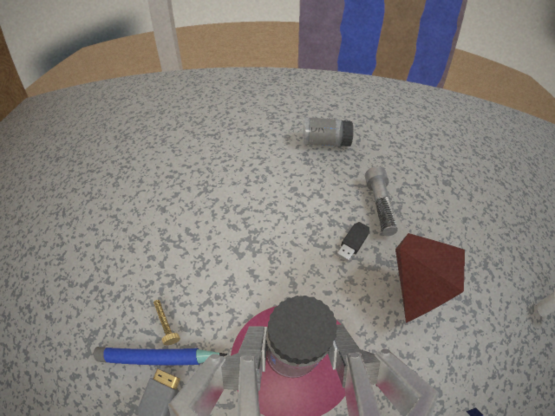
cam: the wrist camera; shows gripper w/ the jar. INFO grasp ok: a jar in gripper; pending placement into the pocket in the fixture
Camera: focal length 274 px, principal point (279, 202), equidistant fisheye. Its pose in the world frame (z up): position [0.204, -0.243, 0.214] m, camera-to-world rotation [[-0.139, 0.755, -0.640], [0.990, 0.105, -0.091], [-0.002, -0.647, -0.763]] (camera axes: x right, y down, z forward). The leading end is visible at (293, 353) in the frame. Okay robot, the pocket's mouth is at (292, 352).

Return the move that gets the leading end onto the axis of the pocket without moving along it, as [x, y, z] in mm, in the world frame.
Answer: [-2.2, -0.3, 0.0]
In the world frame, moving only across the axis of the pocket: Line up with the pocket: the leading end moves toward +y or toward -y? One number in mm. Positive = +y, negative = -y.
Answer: -0.3
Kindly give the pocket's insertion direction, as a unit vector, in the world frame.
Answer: [0.00, 0.00, -1.00]
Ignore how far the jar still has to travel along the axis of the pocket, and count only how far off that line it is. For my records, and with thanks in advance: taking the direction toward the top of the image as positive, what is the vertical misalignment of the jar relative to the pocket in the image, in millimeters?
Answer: -2.3 mm
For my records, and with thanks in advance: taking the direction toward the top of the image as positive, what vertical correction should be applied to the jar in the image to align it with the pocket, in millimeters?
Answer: +2.3 mm
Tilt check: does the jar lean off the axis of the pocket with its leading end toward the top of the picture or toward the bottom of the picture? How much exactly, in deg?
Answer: 3° down
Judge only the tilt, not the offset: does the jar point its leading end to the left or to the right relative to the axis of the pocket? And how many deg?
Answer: 2° left
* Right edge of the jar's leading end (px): (316, 352)
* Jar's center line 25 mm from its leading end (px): (296, 344)
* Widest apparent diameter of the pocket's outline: 55 px
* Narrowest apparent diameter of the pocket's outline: 51 px
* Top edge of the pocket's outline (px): (292, 326)
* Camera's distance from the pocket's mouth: 19.9 cm
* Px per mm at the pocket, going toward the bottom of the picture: 1.4
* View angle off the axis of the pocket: 9°
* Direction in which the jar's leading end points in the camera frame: [-0.03, 0.69, 0.72]
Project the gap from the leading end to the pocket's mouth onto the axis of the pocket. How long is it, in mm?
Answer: Hard to tell from nearly end-on: probably 0 to 14 mm. A look from the side would settle it.
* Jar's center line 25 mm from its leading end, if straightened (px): (295, 346)
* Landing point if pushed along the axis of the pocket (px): (292, 355)
